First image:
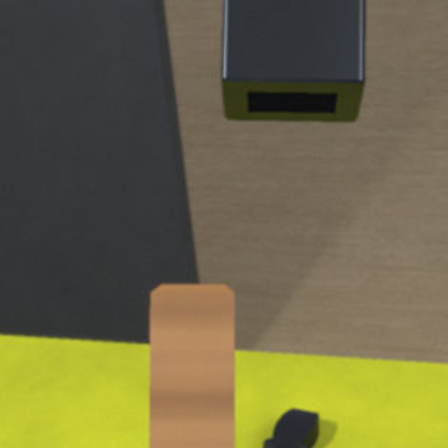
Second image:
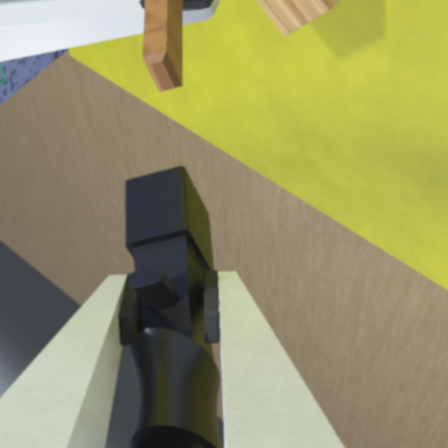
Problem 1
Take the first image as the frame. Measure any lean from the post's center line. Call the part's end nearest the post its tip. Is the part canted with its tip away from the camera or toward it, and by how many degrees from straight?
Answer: Tip toward the camera, 2.6°

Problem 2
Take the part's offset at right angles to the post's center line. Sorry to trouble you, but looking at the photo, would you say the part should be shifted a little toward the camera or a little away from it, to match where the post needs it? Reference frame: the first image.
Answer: away

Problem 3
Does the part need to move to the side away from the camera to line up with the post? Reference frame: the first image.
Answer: Yes

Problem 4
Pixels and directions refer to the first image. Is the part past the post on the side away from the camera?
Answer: No

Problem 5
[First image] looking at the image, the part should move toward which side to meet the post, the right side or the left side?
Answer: the left side

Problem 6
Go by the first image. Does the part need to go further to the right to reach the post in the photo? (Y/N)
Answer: N

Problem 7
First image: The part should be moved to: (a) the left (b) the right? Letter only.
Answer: a
